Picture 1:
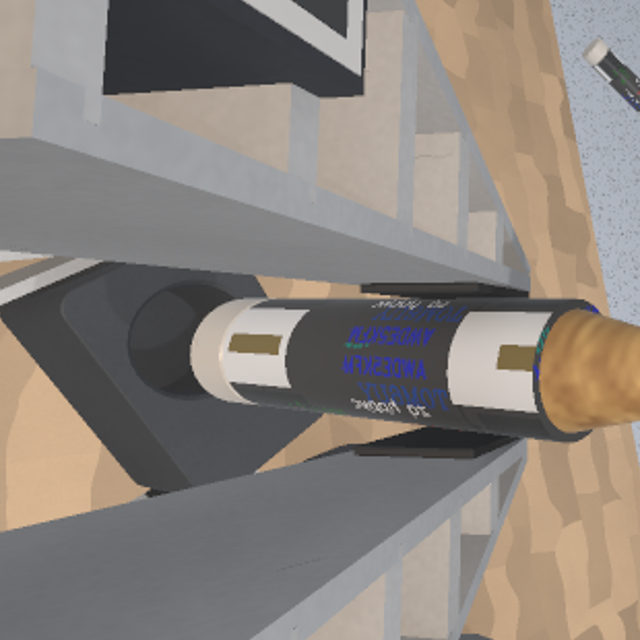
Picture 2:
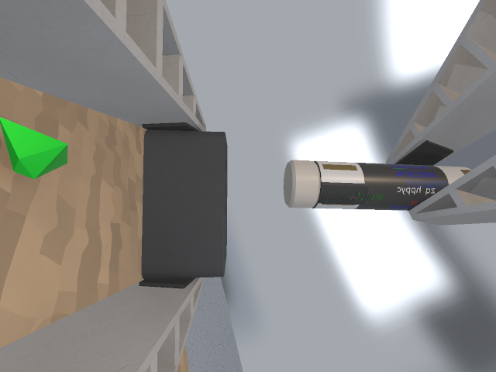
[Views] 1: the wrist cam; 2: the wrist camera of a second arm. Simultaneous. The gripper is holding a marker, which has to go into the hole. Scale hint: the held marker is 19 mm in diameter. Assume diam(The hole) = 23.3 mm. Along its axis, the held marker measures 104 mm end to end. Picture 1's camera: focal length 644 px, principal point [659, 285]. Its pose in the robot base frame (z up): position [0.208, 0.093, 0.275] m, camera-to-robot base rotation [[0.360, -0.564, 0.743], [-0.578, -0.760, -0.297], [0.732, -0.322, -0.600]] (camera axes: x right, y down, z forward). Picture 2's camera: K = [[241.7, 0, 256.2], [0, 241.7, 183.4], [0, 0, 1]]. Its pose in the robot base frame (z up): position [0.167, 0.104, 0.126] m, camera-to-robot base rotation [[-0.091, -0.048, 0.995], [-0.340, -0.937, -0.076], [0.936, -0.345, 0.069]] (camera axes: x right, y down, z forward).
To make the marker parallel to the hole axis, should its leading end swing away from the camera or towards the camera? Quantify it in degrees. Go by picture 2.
0°
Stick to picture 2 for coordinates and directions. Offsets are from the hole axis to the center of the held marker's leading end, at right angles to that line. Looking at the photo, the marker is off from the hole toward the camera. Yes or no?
Yes
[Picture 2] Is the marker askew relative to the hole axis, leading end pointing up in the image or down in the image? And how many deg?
1° up
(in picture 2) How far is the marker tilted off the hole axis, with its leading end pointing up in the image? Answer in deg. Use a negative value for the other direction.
1
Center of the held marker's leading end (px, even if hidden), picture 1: [243, 349]
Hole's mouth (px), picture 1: [198, 339]
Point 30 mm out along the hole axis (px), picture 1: [288, 340]
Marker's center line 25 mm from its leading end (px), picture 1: [333, 355]
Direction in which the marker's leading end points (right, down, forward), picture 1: [-0.89, 0.01, 0.45]
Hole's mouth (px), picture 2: [226, 186]
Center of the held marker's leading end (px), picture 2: [287, 183]
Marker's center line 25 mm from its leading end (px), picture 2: [348, 185]
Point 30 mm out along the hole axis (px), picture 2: [298, 187]
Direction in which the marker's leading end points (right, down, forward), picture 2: [-1.00, -0.03, -0.08]
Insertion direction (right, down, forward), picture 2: [-1.00, -0.01, -0.09]
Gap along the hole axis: 24.4 mm
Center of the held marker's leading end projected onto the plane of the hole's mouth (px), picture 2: [225, 183]
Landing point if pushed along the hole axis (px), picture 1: [172, 348]
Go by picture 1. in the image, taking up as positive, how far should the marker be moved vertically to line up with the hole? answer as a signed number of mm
+1.9 mm
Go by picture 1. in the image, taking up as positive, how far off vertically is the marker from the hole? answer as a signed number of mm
-1.9 mm
